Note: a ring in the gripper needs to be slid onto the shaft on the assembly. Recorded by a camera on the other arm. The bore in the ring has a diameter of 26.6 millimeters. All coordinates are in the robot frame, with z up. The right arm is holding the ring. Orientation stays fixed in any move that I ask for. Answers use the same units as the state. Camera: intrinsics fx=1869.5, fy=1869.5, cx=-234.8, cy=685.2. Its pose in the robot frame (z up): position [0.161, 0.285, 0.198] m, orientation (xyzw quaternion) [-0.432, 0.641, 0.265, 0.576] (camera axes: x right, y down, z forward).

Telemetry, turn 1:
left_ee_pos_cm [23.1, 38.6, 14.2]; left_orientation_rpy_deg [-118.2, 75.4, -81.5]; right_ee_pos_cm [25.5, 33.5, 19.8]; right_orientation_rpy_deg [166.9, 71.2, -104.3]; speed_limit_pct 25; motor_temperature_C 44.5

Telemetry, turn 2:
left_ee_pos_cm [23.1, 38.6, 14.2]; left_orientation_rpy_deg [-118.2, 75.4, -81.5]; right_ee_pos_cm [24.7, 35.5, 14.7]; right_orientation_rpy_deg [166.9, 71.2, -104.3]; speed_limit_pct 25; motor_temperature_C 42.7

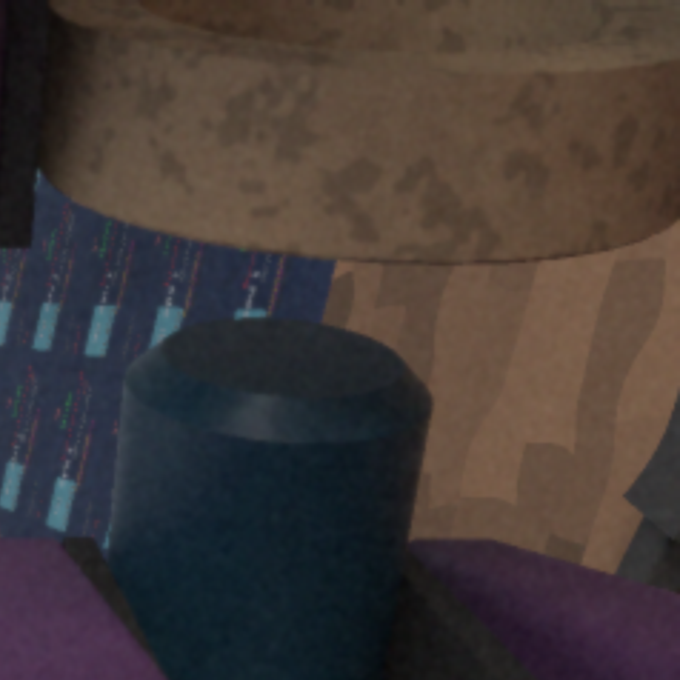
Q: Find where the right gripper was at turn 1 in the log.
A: [25.5, 33.5, 19.8]

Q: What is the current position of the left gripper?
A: [23.1, 38.6, 14.2]

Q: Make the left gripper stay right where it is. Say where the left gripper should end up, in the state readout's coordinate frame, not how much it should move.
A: [23.1, 38.6, 14.2]
